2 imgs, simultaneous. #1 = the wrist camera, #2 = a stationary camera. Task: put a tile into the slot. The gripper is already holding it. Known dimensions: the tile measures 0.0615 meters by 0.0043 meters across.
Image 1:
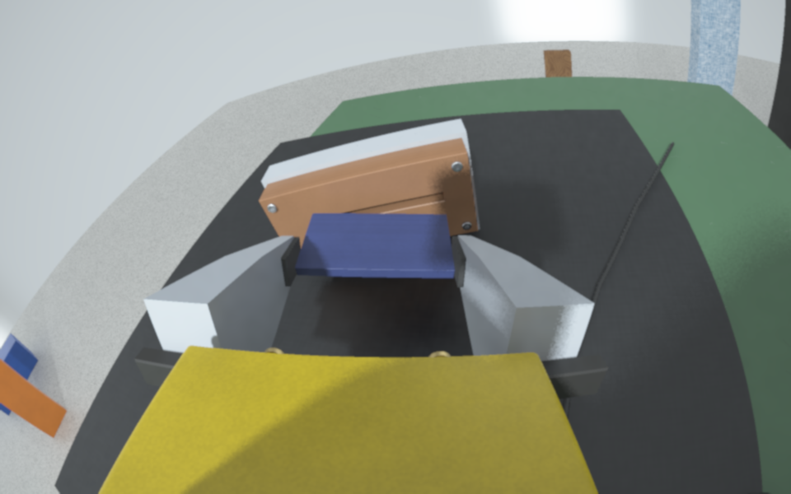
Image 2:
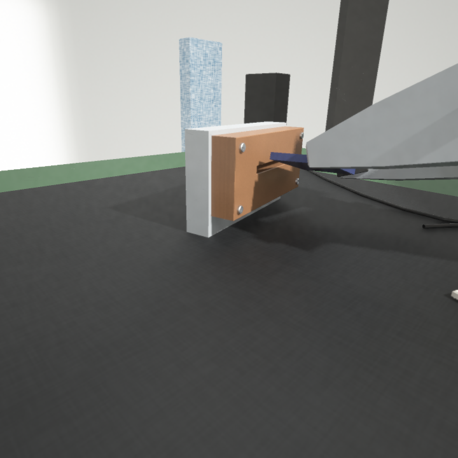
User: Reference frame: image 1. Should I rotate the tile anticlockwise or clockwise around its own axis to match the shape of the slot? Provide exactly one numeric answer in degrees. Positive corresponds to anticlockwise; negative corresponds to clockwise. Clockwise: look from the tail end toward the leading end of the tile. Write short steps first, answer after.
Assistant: Across its leading end, its midline runs from [313, 216] to [445, 218]
Matched to the slot, that would run from [317, 229] to [445, 204]
So it's rolled about 14° clockwise
So: 14
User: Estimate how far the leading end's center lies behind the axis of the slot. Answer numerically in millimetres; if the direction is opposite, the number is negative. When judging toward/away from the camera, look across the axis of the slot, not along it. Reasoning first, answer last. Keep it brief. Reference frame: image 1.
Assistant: Image 1: leading end at [378, 217], slot at [380, 209]
Image 2: leading end at [289, 161], slot at [277, 163]
Let g be the gap along the axis, d the offset away from image 1's camera, and s the offset to the right in image 1
s ≈ -0.4 mm
In image 1 it looks 3.5 mm out along the axis: 0.6 g + 0.8 d = 3.5
In image 2 it looks 7.3 mm out along the axis: 0.92 g - 0.05 d + 0.38 s = 7.3
Solving: g = 8.0 mm, d = -1.6 mm
So: -1.6
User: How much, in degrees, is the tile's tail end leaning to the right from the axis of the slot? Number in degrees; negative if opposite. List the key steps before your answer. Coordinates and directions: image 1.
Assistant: Leading end at [378, 217]
30 mm back along its center line: [374, 262]
If it were straight, that would be at [376, 263]
The difference has a component of 1.5 px to the left
At about 2.54 px/mm, that's 1.5 / 2.54 = 0.6 mm
Its tail end leans asin(0.6 / 30) = 1° that way, so its leading end points to the right
So: -1
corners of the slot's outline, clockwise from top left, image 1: [318, 218], [443, 192], [444, 200], [322, 225]
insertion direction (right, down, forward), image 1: [0.00, -0.68, 0.74]
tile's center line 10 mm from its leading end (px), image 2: [303, 163]
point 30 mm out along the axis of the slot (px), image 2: [321, 168]
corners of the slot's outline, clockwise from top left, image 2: [257, 166], [295, 154], [294, 160], [256, 174]
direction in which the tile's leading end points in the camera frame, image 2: [-0.84, -0.18, 0.50]
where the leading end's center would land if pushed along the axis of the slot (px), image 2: [278, 160]
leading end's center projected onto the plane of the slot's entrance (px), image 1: [379, 206]
